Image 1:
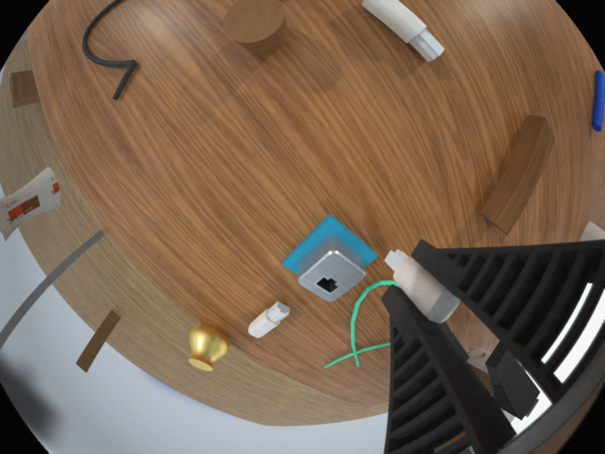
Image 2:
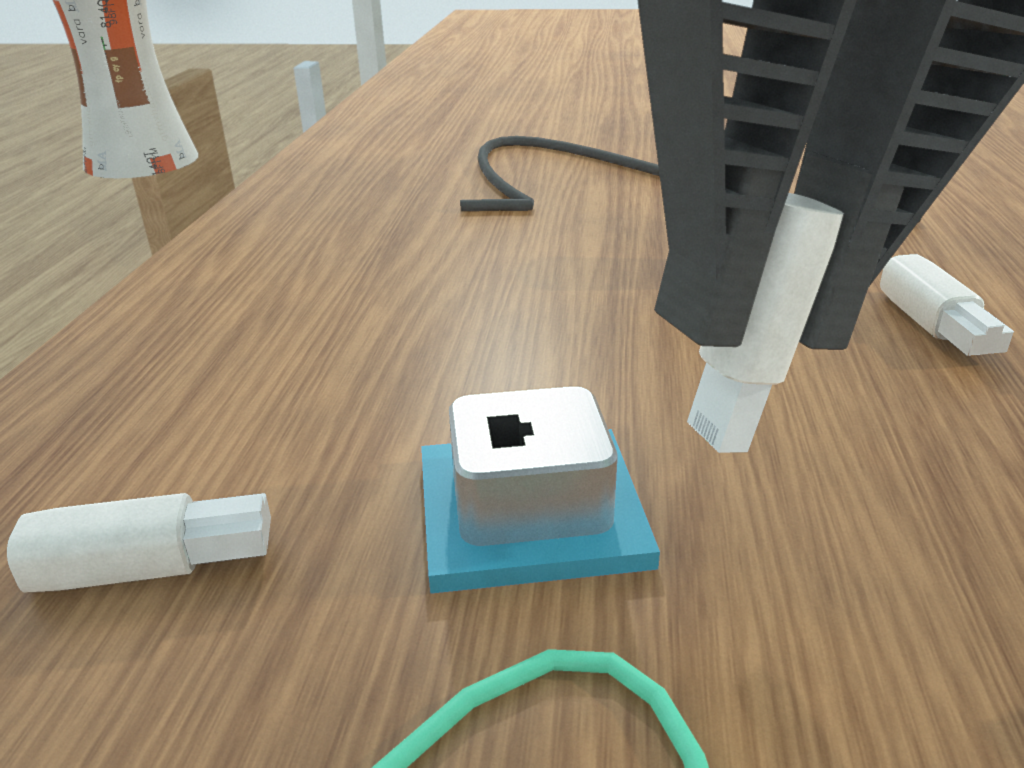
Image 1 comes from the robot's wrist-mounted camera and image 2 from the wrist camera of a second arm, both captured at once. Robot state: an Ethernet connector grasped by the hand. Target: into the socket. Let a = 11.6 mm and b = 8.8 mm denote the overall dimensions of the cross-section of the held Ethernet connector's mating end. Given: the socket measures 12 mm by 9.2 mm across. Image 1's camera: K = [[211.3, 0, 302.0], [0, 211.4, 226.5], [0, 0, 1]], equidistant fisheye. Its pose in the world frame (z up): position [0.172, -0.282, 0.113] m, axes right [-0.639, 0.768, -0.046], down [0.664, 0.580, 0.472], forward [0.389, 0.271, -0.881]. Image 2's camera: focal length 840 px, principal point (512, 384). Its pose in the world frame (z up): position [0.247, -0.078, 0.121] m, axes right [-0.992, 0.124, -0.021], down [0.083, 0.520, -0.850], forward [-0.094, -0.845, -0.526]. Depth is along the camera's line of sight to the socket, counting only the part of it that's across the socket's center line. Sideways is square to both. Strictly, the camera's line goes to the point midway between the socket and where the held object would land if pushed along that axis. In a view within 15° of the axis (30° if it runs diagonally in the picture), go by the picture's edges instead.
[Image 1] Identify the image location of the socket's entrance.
(327, 285)
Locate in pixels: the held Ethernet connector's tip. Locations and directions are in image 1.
(394, 259)
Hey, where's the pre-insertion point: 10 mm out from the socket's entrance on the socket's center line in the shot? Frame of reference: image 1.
(327, 297)
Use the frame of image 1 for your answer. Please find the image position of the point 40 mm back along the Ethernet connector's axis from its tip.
(435, 298)
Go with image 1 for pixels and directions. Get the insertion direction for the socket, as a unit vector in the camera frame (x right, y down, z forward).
[0.05, -0.47, 0.88]
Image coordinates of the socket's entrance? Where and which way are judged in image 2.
(505, 431)
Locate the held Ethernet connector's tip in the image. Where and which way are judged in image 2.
(716, 437)
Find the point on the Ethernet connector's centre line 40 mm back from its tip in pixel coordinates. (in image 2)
(785, 238)
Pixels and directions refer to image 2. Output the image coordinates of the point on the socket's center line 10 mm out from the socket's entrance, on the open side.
(504, 389)
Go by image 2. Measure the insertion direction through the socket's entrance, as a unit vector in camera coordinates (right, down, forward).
[0.02, 0.85, 0.53]
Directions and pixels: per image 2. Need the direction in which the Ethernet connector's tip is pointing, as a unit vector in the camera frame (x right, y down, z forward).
[-0.20, 0.89, 0.41]
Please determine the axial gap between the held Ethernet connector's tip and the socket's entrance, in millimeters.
3 mm
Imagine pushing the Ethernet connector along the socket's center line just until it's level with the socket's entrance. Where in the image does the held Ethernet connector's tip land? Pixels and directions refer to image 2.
(714, 452)
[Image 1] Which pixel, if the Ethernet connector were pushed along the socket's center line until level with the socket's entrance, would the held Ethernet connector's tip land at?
(393, 255)
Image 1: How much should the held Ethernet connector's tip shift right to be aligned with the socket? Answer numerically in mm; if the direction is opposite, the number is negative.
-41
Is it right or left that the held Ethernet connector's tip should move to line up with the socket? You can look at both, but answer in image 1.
Left
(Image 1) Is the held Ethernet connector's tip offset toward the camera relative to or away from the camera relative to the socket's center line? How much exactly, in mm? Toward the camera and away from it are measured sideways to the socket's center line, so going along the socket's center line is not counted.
Toward, 8 mm
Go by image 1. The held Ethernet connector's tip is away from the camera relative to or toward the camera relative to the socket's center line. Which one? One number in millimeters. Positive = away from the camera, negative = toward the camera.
-8
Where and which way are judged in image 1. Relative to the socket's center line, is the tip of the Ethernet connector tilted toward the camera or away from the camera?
Away
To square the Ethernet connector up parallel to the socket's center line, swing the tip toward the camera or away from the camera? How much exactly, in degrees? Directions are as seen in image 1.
Toward, 11 degrees
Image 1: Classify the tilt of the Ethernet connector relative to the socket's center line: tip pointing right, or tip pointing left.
Left
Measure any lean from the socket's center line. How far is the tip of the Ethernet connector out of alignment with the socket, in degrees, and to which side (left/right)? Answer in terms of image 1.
9 degrees, left
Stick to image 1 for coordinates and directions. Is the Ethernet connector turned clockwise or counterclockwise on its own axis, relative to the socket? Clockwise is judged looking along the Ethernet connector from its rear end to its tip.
Counterclockwise
